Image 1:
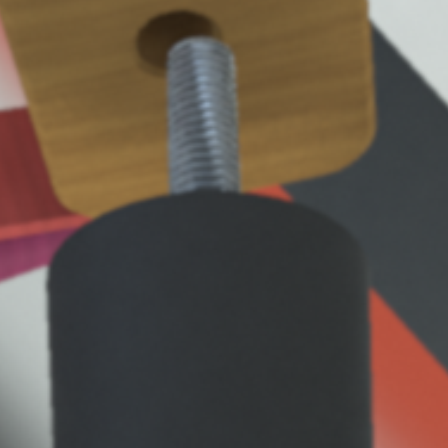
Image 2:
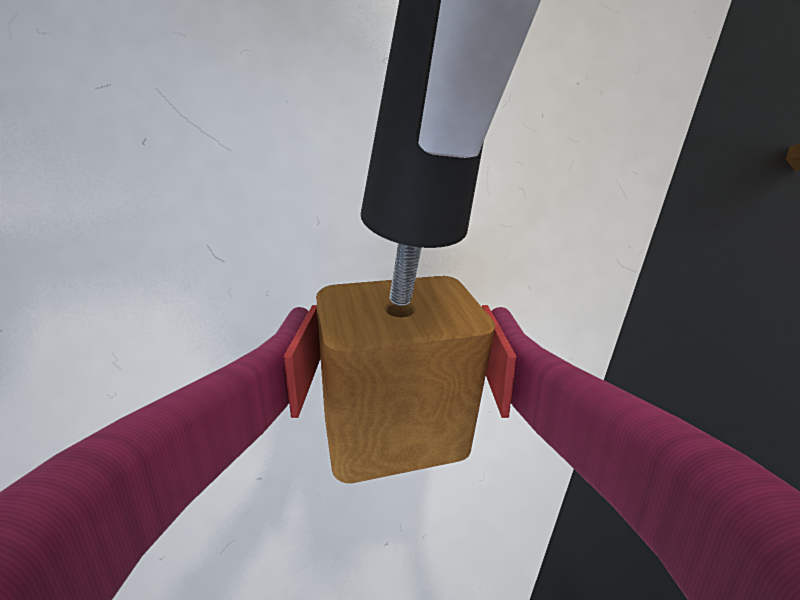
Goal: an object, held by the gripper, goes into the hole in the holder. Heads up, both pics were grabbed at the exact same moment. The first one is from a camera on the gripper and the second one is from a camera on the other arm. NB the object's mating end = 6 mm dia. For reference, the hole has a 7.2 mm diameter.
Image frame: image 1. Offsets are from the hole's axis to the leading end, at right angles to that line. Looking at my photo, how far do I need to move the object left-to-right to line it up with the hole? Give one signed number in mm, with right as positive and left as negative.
-1.8 mm

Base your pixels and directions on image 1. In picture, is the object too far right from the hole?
Yes

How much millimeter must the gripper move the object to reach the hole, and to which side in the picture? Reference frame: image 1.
1.8 mm to the left

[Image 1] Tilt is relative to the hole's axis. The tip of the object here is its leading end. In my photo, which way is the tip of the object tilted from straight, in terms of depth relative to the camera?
Toward the camera

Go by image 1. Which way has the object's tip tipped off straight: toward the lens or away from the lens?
Toward the lens, by 3°.

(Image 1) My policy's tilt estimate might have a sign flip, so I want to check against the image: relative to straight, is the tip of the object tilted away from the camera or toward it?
The tip is tilted toward the camera.

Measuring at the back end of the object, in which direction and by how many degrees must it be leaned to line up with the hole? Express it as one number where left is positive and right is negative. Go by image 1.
-9°

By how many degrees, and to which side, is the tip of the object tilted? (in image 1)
9° to the right

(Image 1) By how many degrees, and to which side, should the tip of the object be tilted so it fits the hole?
9° to the left
